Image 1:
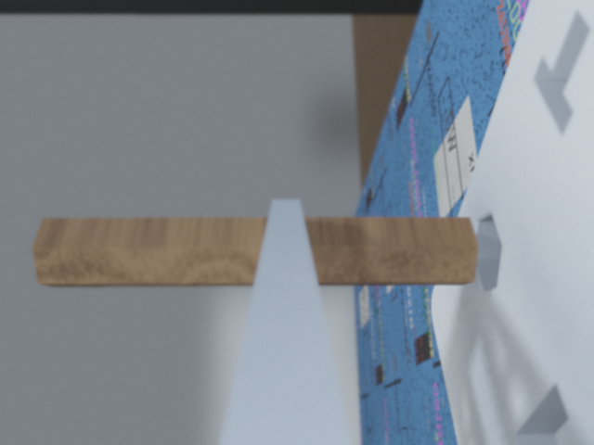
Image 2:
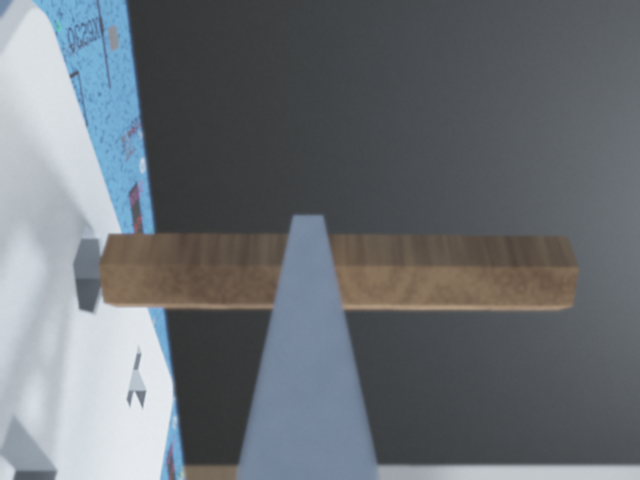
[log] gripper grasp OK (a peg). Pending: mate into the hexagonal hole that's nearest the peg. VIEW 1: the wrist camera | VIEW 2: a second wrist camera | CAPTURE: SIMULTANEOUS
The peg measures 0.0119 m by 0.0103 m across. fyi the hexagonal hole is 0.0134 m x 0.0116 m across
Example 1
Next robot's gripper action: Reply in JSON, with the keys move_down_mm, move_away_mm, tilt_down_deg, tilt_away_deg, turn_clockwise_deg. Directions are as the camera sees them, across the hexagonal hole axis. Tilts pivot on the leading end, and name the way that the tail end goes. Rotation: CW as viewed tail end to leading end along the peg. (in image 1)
{"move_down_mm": 0.2, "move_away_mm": -0.1, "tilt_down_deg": 0, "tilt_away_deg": 0, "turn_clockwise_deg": 0}

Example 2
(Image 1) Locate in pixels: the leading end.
[466, 251]

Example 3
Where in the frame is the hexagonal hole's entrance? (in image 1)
[485, 252]

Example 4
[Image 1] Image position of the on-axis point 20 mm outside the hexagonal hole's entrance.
[361, 253]

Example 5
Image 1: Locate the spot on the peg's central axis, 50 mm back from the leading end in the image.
[154, 252]

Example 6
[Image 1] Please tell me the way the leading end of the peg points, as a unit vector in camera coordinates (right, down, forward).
[1.00, 0.00, 0.02]

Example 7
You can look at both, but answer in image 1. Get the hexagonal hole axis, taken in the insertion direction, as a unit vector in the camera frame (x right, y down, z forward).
[1.00, 0.00, 0.02]

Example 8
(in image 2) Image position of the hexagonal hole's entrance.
[90, 272]

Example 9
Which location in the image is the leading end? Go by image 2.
[112, 271]

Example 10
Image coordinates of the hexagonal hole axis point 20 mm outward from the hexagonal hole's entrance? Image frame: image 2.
[226, 272]

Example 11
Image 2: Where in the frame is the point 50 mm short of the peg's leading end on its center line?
[448, 273]

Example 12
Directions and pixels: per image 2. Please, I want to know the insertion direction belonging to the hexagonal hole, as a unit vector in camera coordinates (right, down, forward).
[-1.00, 0.00, -0.01]

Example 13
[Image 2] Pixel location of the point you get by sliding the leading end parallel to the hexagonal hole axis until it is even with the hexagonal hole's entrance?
[91, 271]

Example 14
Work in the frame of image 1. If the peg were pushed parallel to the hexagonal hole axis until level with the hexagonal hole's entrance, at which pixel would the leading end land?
[485, 251]

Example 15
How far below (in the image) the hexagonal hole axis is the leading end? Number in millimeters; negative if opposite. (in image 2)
-0.1
